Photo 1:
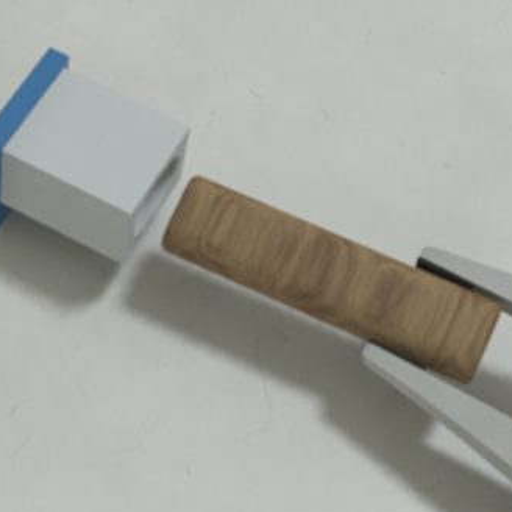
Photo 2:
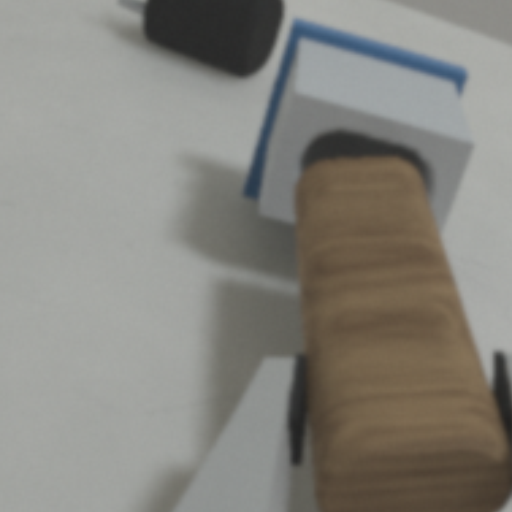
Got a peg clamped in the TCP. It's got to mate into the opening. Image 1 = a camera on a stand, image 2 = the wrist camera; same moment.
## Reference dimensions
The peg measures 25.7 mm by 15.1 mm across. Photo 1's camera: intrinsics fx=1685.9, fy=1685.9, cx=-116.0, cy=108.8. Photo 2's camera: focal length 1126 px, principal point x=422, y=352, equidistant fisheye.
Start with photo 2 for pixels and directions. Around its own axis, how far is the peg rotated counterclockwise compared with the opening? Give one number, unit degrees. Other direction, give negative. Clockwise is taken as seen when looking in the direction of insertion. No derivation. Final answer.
19
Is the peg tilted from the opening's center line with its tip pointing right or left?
Left
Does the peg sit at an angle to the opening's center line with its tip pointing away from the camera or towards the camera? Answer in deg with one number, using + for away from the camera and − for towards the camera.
-1
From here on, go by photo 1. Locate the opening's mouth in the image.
x=156, y=195
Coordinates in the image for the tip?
x=177, y=211
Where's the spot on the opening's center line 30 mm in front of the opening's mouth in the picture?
x=246, y=239
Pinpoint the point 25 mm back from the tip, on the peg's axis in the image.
x=254, y=244
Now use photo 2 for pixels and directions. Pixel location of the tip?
x=358, y=191
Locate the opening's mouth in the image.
x=365, y=178
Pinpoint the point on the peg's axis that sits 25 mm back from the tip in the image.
x=369, y=246
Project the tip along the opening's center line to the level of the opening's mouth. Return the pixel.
x=357, y=176
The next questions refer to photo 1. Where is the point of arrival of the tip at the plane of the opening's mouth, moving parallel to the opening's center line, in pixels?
x=154, y=199
